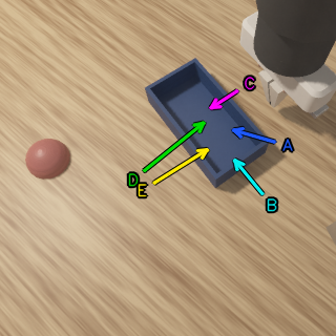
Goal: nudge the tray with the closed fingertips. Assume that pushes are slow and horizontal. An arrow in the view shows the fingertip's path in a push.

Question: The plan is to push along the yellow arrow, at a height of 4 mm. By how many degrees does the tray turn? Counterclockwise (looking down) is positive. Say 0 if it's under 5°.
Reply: 16
